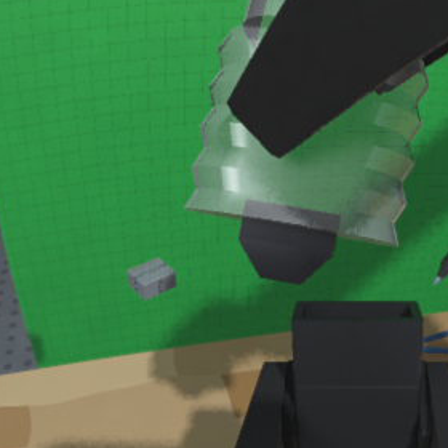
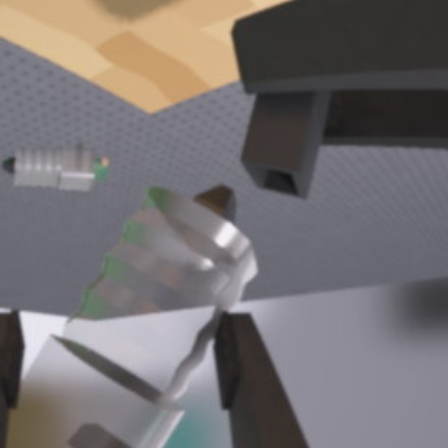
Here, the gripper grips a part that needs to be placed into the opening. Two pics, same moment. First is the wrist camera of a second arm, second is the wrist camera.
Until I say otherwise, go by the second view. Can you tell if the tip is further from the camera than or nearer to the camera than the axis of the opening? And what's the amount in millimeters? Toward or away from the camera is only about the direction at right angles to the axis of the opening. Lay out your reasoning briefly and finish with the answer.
The second view: tip at [229, 193], opening at [276, 181]
The first view: tip at [280, 281], opening at [357, 310]
Let g be the gap along the axis, d the offset away from the second view's camera, and s the offset to the right in the second view
s ≈ -7.5 mm
In the second view it looks 4.6 mm out along the axis: 0.98 g + 0.21 d + 0.01 s = 4.6
In the first view it looks -12.5 mm across the axis (right is positive): -0.98 d - 0.2 s = -12.5
Solving: g = 1.7 mm, d = 14.3 mm
=> 14.3 mm further

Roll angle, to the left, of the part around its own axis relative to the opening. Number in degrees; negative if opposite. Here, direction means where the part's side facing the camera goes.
-1

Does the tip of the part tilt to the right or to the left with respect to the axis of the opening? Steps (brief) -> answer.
Tip at [229, 193]
50 mm back along its center line: [92, 419]
If it were straight, that would be at [159, 441]
The difference has a component of 67.7 px to the left
At about 5.17 px/mm, that's 67.7 / 5.17 = 13.1 mm
Its back end leans asin(13.1 / 50) = 15° that way, so its tip points to the right
=> right

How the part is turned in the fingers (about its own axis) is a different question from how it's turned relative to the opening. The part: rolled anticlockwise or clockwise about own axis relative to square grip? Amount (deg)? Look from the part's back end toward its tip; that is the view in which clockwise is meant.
20° anticlockwise

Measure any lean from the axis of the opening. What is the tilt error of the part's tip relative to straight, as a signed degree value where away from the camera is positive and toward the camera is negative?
+8°
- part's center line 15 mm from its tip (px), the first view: [297, 191]
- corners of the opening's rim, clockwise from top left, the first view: [305, 303], [409, 303], [413, 317], [301, 317]
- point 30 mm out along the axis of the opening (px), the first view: [357, 103]
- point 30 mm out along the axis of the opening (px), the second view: [228, 357]
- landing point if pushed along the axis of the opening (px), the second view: [231, 185]
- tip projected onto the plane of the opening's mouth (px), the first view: [281, 291]
